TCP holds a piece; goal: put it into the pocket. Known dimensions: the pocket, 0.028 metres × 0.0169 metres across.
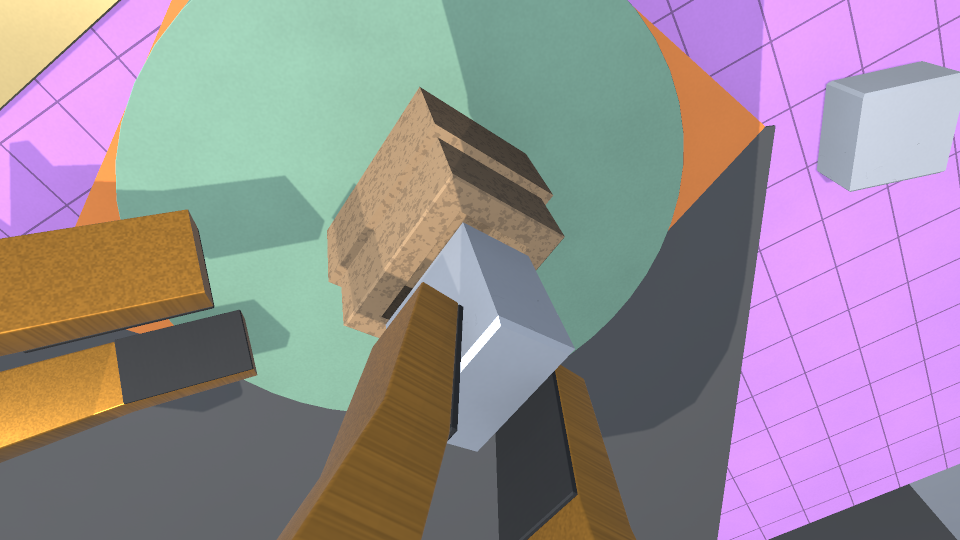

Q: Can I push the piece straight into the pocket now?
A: Yes. It's lined up and straight, so slide it straight in.
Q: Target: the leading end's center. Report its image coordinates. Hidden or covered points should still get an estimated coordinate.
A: (455, 287)
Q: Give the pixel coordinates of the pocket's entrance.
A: (454, 282)
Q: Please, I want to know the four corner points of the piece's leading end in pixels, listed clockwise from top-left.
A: (463, 225), (520, 255), (448, 342), (391, 320)
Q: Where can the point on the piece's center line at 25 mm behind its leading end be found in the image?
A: (483, 380)
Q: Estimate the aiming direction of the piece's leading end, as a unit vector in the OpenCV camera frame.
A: [-0.22, -0.58, 0.78]
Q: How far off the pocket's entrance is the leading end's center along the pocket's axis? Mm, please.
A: 1.9 mm
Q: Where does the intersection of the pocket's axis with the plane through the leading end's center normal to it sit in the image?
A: (456, 288)
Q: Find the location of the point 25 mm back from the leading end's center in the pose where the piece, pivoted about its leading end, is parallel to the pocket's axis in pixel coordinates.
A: (483, 380)
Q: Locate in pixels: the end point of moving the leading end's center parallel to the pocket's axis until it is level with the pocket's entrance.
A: (453, 282)
